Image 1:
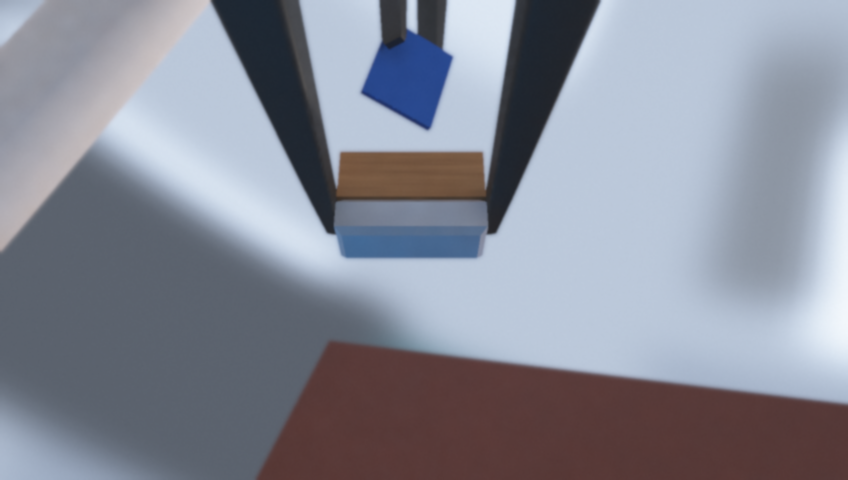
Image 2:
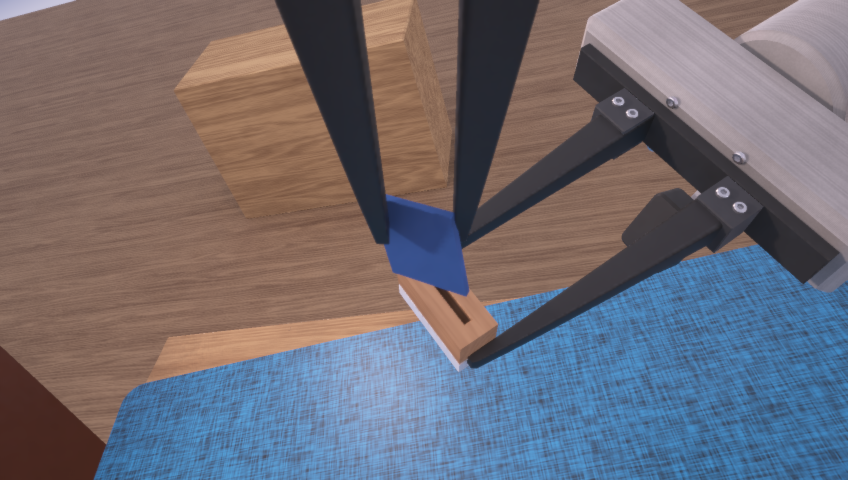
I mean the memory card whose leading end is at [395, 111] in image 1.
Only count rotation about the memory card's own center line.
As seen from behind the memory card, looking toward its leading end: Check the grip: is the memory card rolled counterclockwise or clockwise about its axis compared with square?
clockwise

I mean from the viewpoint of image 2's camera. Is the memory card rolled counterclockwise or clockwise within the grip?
clockwise

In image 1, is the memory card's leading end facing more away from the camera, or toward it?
toward

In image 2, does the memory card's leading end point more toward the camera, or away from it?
away

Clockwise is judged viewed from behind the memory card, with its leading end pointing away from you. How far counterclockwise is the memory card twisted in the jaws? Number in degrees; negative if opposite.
-29.3

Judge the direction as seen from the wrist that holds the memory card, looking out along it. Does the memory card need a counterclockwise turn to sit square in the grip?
yes
